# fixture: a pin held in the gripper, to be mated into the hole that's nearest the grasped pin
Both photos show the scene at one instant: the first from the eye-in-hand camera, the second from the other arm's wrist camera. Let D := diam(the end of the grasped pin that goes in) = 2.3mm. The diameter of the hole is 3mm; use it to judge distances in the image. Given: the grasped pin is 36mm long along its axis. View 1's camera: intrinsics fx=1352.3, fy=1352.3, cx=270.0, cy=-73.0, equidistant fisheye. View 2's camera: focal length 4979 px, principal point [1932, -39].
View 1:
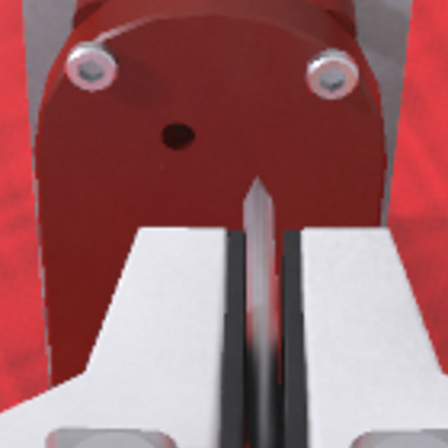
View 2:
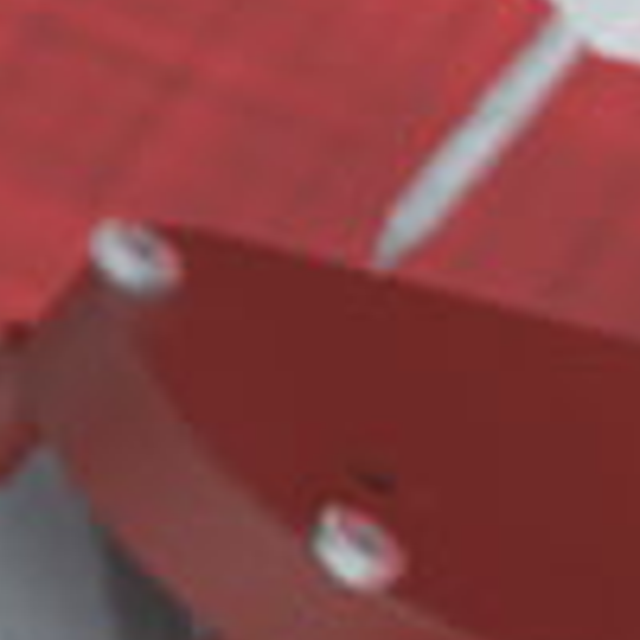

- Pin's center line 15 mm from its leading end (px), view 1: [261, 299]

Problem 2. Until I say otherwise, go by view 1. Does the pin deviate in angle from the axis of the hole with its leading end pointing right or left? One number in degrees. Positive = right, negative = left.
-1

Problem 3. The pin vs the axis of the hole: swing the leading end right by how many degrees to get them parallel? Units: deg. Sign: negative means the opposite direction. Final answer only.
1
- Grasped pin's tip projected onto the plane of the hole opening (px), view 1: [257, 131]
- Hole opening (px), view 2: [367, 471]
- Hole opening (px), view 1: [178, 136]
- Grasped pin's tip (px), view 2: [372, 270]
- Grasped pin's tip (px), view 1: [257, 179]
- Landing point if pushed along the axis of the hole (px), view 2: [281, 371]

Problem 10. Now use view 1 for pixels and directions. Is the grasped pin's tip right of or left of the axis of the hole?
Right

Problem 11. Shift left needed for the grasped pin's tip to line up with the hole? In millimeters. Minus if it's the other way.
7
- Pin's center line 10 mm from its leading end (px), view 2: [502, 114]

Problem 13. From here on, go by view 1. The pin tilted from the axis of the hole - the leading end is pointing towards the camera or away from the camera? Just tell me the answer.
Away

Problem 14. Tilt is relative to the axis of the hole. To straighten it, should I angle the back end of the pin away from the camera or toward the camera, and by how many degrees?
Away from the camera, 2 degrees

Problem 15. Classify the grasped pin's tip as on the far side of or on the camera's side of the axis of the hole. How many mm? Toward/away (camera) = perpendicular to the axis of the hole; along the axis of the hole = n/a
1 mm to the camera's side

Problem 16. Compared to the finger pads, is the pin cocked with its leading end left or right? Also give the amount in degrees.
1° left
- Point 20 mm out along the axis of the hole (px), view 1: [164, 294]
